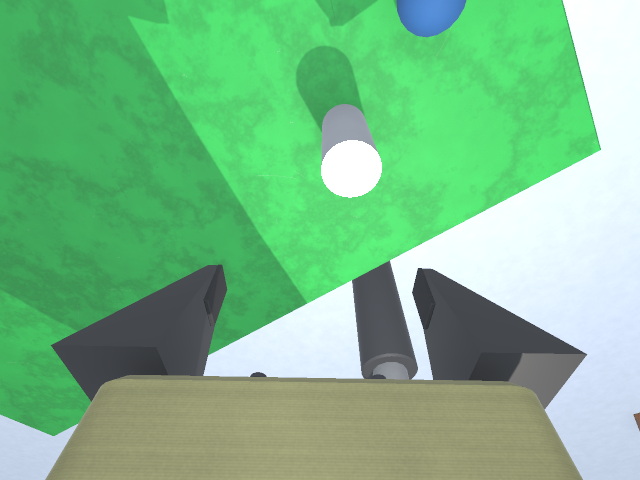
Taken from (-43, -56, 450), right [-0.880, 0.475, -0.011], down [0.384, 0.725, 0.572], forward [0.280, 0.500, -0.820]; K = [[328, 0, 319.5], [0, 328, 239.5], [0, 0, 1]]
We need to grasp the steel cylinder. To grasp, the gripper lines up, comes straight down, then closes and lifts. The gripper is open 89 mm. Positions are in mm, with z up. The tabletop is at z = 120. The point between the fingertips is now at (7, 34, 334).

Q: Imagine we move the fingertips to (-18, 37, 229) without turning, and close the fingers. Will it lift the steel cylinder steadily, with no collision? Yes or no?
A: No

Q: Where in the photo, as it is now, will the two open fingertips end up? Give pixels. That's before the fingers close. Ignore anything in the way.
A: (291, 170) and (415, 172)

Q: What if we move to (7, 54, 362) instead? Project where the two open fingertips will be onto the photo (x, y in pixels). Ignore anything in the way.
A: (237, 352) and (444, 355)

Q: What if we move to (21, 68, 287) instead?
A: (256, 271) and (393, 273)

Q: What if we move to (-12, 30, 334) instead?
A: (252, 255) and (451, 258)

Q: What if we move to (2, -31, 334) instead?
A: (124, 154) and (367, 158)

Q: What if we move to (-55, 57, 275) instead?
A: (354, 200) and (503, 203)

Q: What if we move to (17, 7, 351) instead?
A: (151, 270) and (377, 274)

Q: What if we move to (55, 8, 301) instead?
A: (141, 237) and (302, 239)

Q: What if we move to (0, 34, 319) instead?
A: (243, 252) and (420, 255)
